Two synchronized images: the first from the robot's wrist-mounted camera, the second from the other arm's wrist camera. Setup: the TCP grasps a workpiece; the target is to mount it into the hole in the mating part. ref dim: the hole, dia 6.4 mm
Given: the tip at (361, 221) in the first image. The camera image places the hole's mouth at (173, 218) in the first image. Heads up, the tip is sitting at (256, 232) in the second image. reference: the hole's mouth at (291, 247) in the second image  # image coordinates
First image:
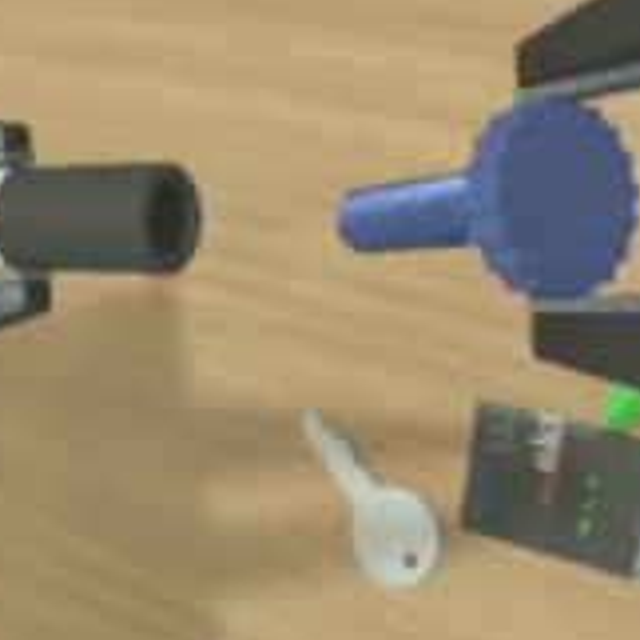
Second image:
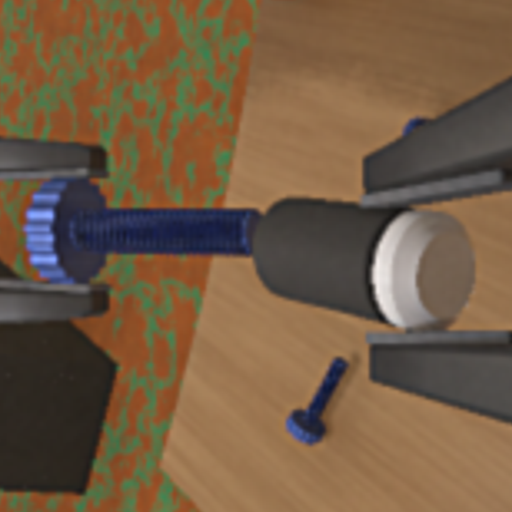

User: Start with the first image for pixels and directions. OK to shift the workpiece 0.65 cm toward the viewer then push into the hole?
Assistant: Not yet. Tilt the workpiece's rear end 3° toward the bottom of the picture and 30° away from the viewer, pivoting on its tip. Then make that move, and slide it straight in.
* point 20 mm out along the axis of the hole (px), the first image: (356, 219)
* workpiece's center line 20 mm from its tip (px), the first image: (489, 206)
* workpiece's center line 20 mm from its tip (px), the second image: (120, 230)
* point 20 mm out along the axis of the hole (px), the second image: (198, 231)
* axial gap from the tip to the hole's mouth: 1.70 cm
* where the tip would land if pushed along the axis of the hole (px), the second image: (339, 246)
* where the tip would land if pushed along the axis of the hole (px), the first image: (211, 220)
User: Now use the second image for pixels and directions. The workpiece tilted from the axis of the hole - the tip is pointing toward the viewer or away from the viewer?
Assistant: away
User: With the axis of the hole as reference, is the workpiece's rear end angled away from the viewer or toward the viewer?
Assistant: toward
